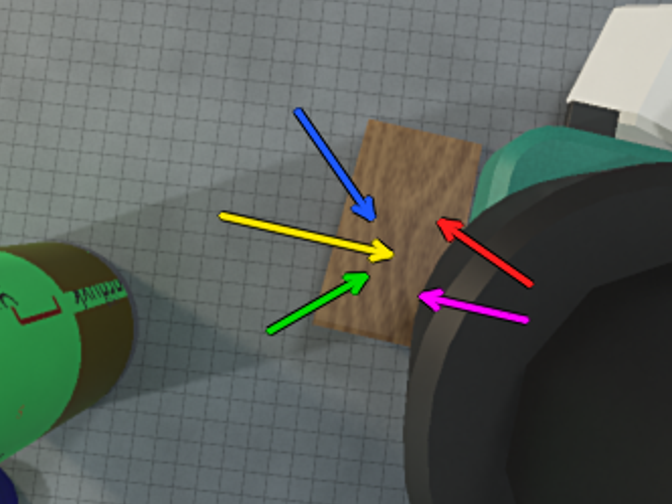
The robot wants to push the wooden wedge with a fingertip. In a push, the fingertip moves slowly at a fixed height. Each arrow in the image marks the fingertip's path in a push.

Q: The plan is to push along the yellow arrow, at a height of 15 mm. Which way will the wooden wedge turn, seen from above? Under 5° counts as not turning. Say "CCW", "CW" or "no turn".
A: no turn
